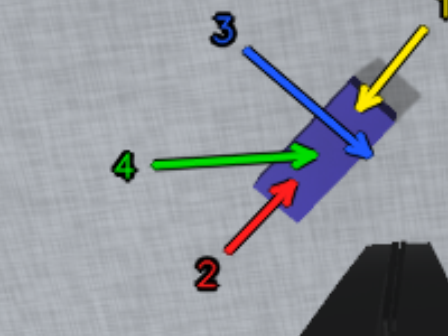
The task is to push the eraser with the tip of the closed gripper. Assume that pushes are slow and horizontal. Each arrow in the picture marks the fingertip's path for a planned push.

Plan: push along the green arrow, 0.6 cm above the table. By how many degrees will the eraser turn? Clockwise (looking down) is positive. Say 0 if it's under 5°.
-27
